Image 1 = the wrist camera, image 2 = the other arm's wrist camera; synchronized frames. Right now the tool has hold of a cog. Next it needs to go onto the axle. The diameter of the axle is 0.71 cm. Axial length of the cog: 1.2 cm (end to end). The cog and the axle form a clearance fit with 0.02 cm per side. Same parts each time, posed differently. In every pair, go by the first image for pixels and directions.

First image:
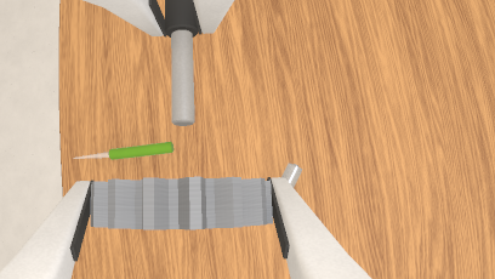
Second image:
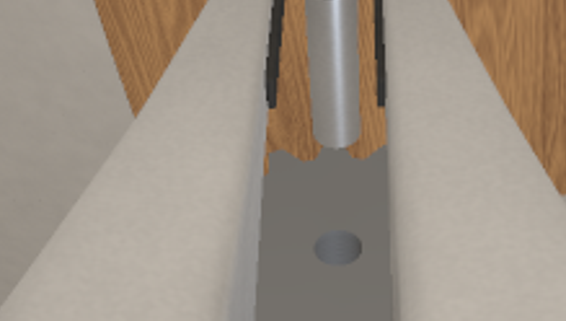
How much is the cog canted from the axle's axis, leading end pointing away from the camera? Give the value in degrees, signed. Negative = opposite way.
0.0

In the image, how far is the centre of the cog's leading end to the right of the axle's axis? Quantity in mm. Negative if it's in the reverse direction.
-1
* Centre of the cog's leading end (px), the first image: (180, 185)
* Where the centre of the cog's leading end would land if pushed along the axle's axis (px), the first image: (179, 118)

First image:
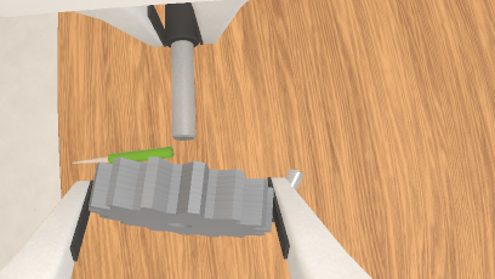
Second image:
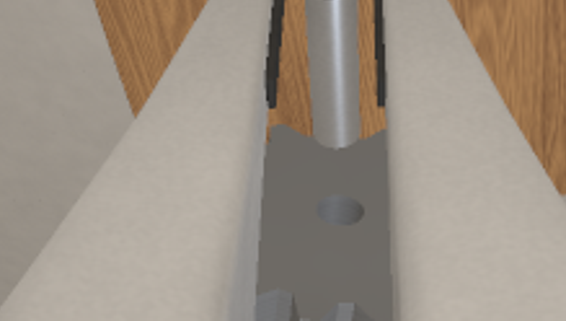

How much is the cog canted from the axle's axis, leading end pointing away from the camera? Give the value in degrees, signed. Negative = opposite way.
+8.2

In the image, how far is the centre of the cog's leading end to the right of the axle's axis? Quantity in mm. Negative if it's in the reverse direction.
0
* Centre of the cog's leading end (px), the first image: (183, 184)
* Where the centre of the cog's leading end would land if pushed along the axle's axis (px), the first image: (182, 135)

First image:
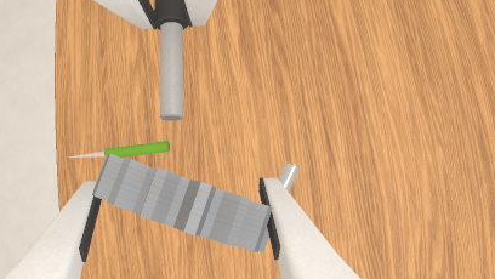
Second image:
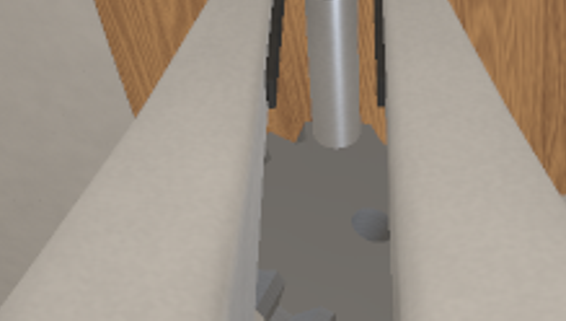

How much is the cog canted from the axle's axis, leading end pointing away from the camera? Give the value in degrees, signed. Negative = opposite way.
-1.2

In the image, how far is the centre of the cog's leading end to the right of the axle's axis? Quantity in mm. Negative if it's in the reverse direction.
+5
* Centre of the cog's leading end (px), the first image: (190, 185)
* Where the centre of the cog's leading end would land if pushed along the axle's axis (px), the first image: (189, 115)

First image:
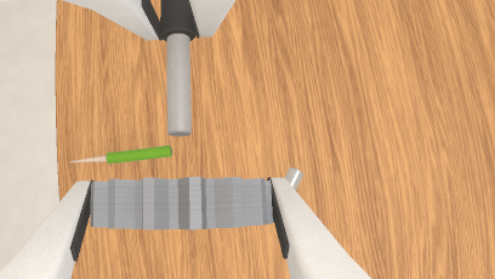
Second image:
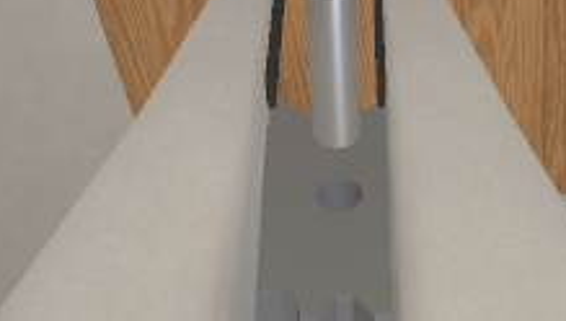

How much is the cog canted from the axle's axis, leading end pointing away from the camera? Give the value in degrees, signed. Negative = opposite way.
0.0

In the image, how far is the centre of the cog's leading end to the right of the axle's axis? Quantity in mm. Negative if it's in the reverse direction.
0
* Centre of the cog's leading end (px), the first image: (180, 185)
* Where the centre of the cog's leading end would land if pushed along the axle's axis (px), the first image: (179, 134)

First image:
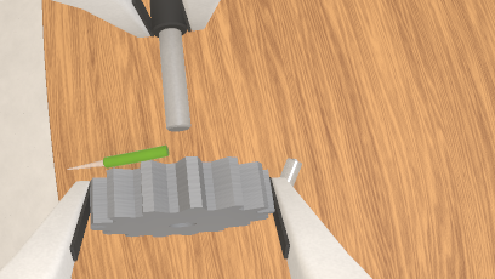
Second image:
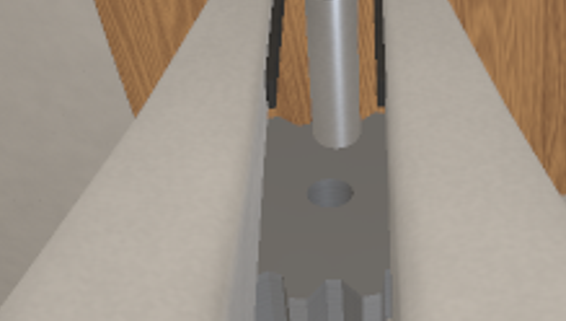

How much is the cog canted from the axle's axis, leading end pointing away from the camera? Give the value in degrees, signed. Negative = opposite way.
+9.3

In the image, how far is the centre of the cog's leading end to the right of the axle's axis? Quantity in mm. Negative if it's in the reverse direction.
-1
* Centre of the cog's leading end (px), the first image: (179, 184)
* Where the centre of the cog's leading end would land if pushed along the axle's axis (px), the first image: (174, 130)

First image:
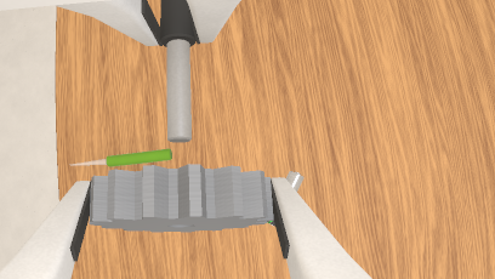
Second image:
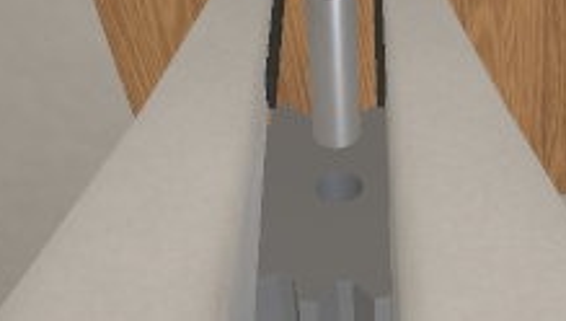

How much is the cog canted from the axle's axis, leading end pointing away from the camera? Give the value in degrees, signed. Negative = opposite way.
+5.7

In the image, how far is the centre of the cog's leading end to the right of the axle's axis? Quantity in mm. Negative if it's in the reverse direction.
0
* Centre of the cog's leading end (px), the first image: (180, 184)
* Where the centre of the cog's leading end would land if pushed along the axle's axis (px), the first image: (179, 140)
